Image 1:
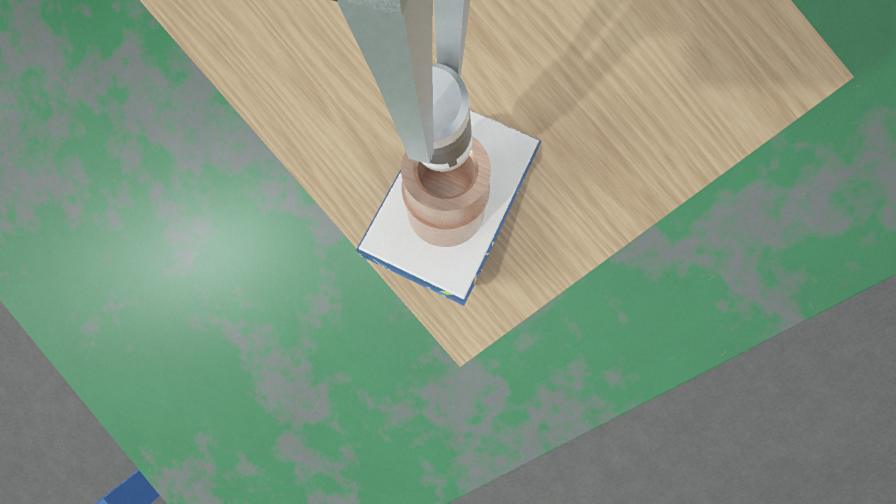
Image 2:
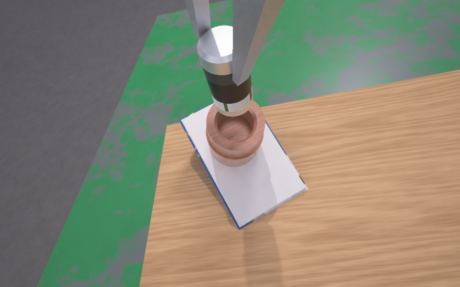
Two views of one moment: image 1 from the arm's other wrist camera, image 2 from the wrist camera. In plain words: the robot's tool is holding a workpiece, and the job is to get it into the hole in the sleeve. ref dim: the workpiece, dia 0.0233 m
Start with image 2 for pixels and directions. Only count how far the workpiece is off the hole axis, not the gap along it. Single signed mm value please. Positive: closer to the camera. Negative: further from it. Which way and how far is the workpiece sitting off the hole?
-2.5

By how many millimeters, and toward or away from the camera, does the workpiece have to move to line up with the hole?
2.5 mm toward the camera.

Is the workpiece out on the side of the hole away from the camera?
Yes

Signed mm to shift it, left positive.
-2.1 mm

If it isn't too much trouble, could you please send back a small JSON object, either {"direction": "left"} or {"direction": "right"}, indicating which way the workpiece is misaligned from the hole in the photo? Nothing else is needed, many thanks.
{"direction": "left"}

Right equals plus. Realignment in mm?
2.1 mm

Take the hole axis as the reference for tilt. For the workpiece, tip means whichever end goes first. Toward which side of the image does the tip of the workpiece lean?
Right

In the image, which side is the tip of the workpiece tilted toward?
Right

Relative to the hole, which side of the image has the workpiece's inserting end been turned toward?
Right

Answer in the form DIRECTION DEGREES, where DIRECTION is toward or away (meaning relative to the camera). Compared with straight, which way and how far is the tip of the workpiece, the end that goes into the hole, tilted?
toward 12
